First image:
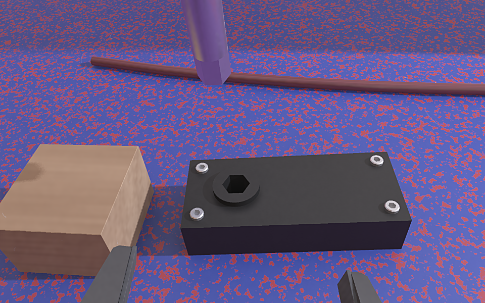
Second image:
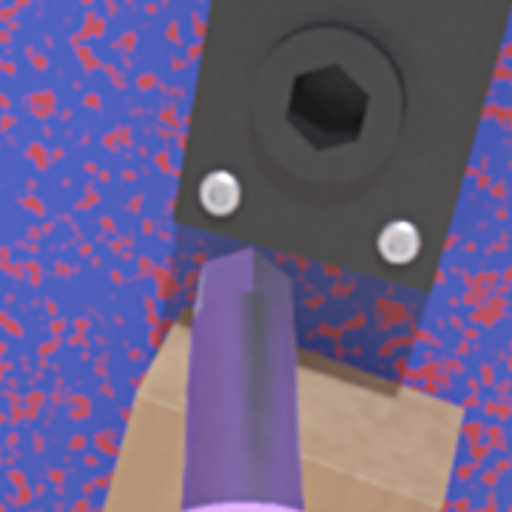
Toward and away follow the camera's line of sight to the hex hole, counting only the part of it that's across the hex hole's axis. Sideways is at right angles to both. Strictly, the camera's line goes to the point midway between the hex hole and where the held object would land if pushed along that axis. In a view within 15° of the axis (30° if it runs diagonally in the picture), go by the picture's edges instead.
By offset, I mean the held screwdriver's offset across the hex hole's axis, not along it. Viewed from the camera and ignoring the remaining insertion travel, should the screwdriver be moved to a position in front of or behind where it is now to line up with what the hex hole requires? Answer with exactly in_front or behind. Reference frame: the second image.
in_front
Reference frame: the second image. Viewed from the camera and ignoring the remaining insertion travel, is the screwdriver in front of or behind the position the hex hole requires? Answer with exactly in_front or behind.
behind
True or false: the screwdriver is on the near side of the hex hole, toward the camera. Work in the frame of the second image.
False
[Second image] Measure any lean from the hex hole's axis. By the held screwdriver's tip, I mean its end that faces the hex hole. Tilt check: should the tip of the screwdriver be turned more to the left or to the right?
right
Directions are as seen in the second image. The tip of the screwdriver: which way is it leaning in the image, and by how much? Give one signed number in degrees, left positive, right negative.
11°
